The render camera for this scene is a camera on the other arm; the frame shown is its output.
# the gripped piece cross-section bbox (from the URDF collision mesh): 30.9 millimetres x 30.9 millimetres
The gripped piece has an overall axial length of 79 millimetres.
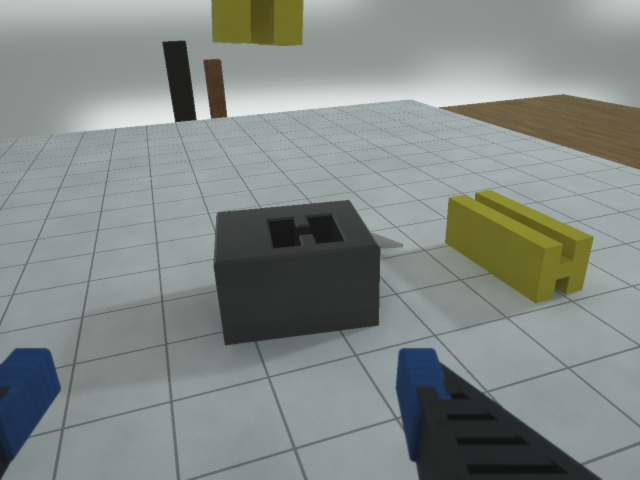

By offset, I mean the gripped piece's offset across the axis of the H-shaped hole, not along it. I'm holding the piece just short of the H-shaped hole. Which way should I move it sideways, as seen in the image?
Right.
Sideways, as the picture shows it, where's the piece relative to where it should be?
Too far left
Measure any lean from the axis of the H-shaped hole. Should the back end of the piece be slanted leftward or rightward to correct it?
It should be slanted leftward.
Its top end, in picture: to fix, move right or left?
left
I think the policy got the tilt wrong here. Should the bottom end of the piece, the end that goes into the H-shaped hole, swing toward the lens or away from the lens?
away
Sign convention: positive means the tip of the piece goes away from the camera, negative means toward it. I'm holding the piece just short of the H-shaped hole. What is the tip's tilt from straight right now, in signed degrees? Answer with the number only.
-5
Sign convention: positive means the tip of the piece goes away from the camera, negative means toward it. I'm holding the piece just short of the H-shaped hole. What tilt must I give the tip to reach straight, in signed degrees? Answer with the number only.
5
